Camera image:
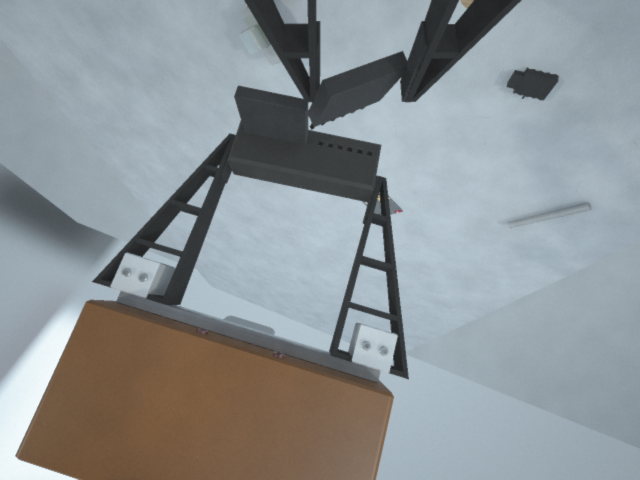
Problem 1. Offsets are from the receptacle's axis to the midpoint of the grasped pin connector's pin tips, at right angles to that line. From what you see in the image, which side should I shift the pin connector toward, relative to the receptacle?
The right
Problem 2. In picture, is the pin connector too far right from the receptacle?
No
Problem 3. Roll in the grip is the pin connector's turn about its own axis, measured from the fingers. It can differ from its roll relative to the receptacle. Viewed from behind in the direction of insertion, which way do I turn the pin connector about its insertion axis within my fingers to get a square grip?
Clockwise
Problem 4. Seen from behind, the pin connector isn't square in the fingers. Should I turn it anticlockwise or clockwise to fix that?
clockwise
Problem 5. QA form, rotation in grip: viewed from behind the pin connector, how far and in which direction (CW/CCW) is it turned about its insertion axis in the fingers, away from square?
26° CCW
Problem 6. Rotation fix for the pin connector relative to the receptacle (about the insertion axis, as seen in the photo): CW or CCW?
CW
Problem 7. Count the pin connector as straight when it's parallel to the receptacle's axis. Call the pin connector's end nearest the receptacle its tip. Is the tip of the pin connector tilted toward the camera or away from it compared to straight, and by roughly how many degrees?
Away from the camera, 13°
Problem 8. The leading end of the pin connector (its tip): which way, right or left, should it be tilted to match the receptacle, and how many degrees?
Right, 13°
